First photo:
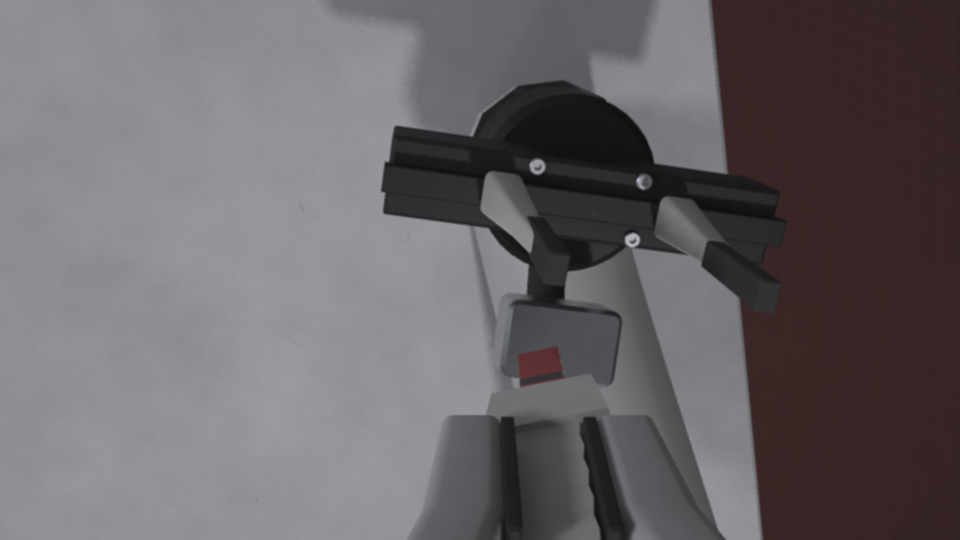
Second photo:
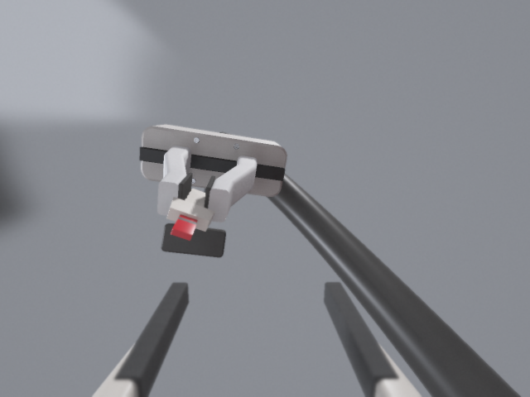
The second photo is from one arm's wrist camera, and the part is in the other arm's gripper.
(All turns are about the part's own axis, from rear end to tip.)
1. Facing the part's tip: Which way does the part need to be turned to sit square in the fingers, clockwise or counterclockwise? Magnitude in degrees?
13° counterclockwise
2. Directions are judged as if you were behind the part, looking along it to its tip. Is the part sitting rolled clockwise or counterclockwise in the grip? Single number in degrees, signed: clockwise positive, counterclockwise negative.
-13
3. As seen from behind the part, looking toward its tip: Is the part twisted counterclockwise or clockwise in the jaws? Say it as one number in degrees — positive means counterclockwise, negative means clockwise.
13
